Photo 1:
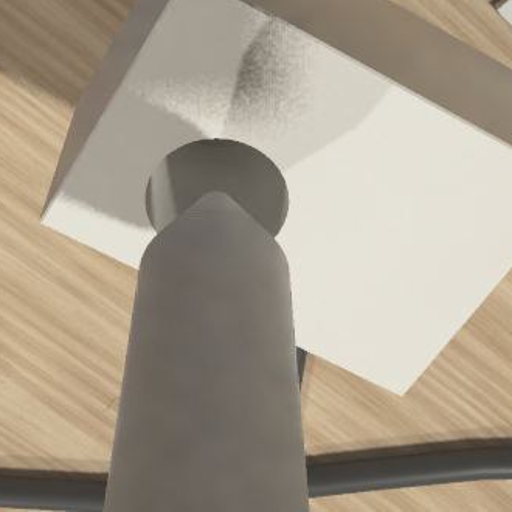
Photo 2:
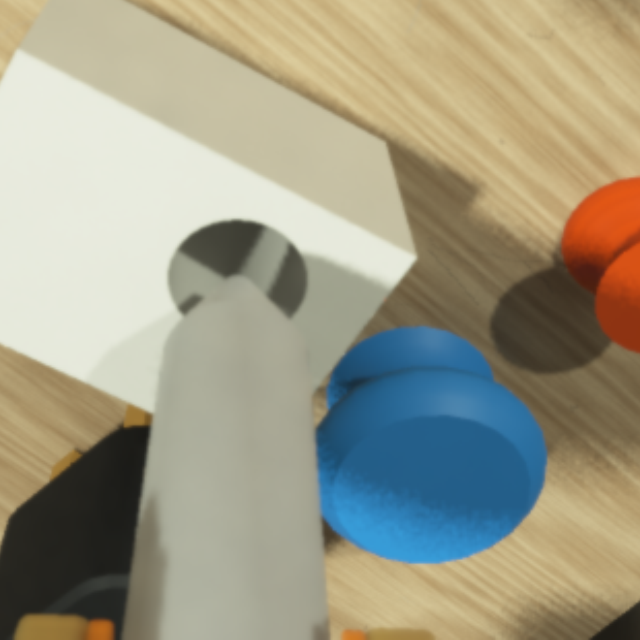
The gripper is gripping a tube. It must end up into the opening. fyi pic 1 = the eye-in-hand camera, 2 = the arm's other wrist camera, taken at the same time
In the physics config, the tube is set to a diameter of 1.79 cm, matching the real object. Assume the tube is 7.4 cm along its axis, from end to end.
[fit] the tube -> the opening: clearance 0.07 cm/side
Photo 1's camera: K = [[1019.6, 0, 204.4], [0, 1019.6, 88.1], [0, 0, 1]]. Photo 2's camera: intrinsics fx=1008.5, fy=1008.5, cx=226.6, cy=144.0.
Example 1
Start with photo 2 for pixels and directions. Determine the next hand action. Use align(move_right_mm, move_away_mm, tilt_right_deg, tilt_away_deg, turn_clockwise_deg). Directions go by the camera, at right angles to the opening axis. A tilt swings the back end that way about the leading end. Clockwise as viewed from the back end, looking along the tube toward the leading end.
align(-0.1, -0.4, 0, 0, 0)
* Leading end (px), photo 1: (216, 205)
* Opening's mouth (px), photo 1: (216, 202)
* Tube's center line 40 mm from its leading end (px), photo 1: (209, 423)
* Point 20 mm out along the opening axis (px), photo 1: (214, 292)
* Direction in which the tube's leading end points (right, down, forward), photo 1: [0.03, -0.42, 0.91]
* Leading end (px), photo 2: (237, 289)
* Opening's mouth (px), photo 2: (237, 280)
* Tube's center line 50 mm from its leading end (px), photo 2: (228, 593)
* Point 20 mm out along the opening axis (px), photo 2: (234, 372)
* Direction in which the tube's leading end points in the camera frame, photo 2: [0.03, -0.42, 0.91]
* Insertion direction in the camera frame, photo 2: [0.03, -0.42, 0.91]
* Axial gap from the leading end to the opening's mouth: 0.15 cm
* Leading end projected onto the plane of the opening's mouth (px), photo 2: (237, 282)
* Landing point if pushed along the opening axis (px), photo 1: (216, 199)
